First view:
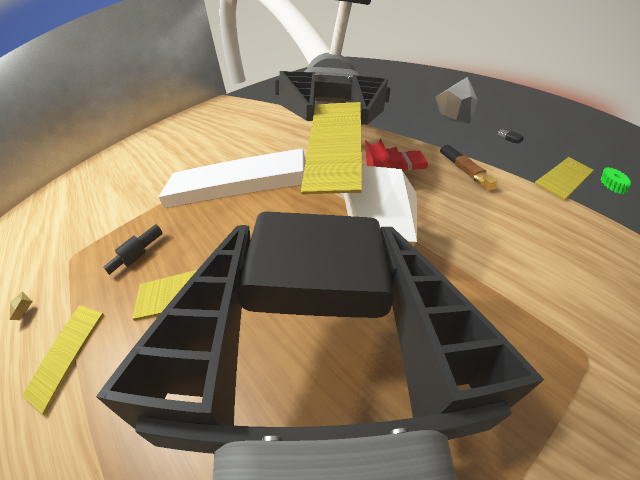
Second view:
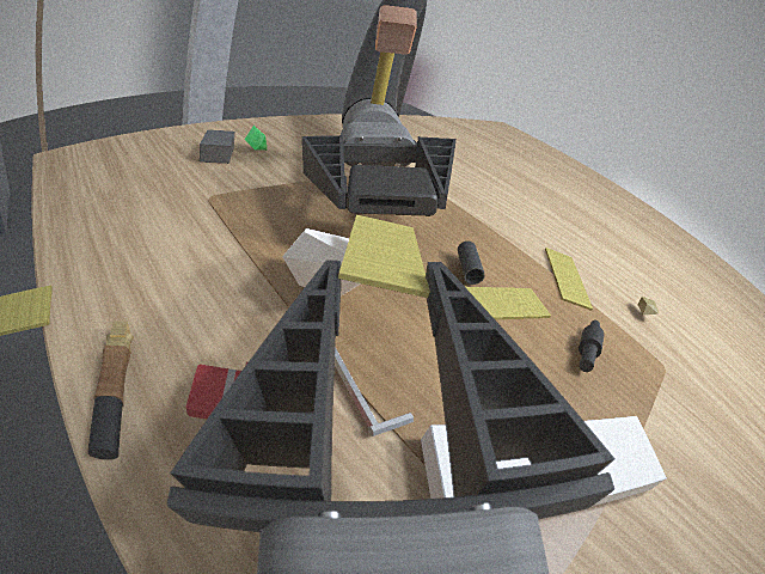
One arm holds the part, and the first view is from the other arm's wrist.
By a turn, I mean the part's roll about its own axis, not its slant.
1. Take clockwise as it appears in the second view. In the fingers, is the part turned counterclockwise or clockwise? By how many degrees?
Clockwise, 11.0°
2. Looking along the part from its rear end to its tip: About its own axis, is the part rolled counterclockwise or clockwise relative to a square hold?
Clockwise
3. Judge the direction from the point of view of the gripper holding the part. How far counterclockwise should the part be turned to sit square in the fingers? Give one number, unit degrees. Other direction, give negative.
11.0
